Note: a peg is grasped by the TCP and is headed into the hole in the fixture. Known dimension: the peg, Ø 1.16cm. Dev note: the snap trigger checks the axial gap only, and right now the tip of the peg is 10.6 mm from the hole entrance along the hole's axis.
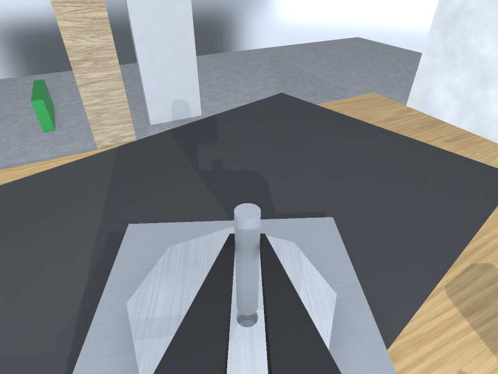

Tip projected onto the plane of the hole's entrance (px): (247, 317)
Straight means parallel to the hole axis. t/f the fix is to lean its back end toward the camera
true
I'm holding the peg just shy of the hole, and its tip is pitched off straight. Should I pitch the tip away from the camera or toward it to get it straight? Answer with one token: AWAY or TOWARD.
AWAY
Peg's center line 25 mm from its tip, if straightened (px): (247, 276)
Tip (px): (247, 306)
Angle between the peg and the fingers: 75 degrees
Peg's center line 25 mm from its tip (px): (247, 274)
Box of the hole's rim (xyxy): [236, 307, 258, 327]
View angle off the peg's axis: 36 degrees
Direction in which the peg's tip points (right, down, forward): [0.00, 0.84, 0.55]
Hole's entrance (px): (247, 317)
